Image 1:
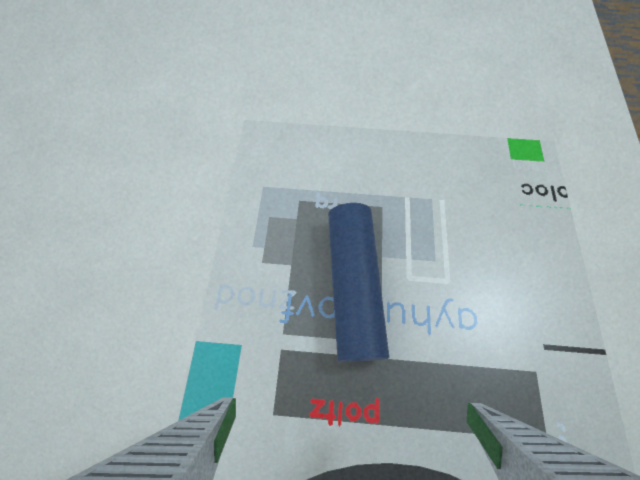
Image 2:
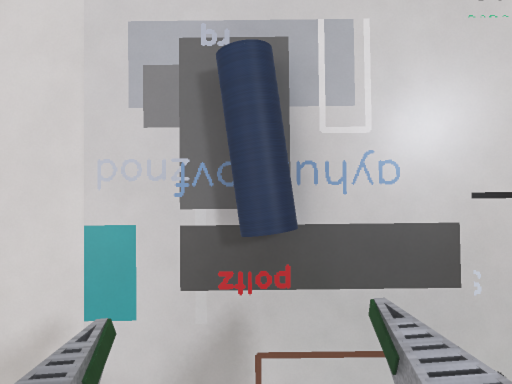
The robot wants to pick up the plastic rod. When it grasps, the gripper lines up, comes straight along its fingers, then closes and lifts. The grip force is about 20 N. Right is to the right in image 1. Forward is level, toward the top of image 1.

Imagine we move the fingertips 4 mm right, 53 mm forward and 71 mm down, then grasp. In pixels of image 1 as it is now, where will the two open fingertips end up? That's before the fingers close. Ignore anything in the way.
(275, 307) and (412, 310)

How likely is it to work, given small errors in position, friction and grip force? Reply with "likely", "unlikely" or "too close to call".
likely
